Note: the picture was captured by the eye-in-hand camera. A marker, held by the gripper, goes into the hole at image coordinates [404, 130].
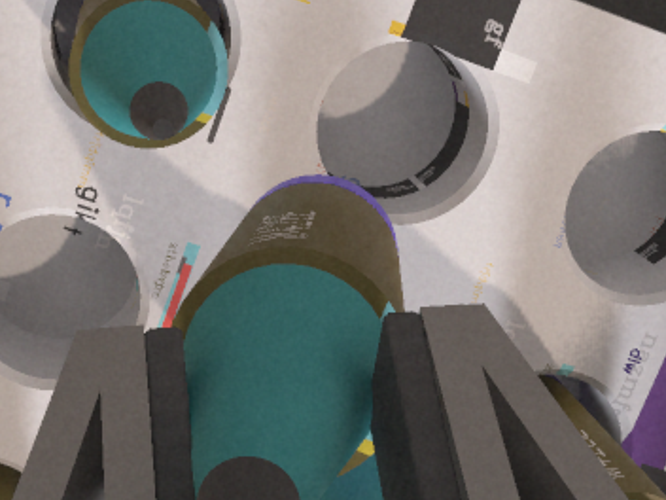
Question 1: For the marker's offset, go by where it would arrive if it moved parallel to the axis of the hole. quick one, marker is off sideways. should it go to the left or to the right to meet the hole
to the right

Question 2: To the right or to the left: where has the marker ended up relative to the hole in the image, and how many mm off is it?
To the left, 19.3 mm

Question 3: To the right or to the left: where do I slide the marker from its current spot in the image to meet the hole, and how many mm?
To the right, 19.3 mm

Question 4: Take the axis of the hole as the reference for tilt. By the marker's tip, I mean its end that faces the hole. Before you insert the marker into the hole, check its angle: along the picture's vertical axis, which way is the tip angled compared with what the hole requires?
Down

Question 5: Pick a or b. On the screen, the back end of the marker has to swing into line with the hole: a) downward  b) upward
a

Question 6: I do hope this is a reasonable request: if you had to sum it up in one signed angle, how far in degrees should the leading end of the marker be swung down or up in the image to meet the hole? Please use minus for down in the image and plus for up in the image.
+6°

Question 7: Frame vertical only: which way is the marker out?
Toward the bottom

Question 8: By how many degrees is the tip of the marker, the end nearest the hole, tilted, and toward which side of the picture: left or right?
11° to the right

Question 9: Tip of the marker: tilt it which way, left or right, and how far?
11° to the left
